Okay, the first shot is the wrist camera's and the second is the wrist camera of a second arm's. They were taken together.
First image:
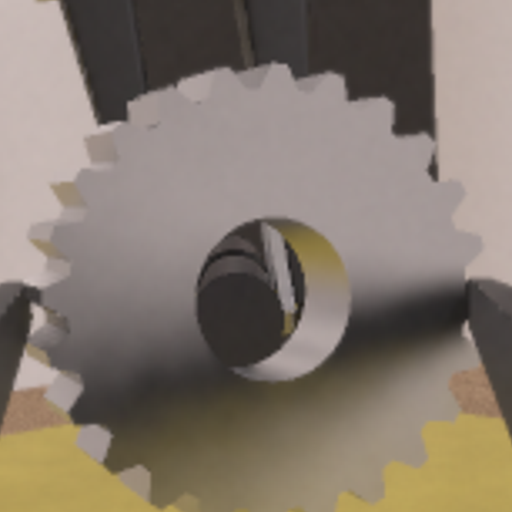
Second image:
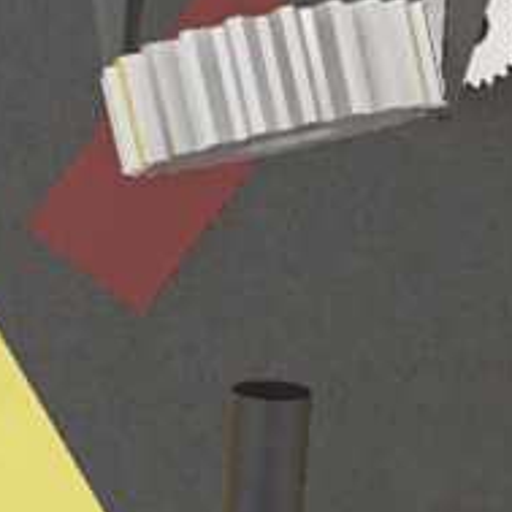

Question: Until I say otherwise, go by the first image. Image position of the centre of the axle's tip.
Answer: (237, 320)
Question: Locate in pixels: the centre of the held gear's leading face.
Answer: (234, 292)
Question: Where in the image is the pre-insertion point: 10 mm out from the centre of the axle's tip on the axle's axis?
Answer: (238, 326)
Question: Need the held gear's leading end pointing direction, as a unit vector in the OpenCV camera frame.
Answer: [-0.26, 0.00, 0.96]
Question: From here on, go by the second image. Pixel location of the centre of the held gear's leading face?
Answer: (287, 141)
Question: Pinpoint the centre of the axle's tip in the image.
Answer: (271, 390)
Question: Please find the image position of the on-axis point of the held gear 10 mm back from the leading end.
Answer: (270, 64)
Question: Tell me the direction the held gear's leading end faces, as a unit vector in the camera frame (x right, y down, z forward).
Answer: [0.21, 0.97, 0.08]
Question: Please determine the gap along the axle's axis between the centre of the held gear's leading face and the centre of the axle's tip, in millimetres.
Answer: 34.4 mm
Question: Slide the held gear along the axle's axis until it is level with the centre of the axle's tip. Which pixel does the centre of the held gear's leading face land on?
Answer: (270, 399)
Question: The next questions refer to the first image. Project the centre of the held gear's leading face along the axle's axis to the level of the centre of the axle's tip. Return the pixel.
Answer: (233, 275)
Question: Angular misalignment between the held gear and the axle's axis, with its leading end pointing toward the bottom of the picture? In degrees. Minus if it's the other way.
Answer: 0
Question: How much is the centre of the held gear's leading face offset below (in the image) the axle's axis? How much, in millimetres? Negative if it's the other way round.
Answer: -5.3
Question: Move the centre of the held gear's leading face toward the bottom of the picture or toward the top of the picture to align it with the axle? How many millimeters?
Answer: down, 5.3 mm
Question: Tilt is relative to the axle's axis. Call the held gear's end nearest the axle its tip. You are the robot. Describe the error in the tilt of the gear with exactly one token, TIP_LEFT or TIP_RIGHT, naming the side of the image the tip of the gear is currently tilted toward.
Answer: TIP_LEFT
